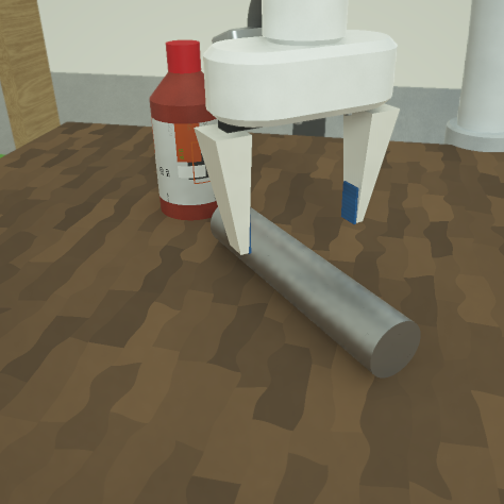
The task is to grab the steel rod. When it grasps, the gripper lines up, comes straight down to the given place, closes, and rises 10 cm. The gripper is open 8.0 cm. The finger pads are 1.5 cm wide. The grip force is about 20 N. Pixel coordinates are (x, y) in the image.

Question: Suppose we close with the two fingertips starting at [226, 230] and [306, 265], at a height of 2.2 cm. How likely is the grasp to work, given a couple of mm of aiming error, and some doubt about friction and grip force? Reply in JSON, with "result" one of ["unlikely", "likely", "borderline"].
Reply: {"result": "unlikely"}
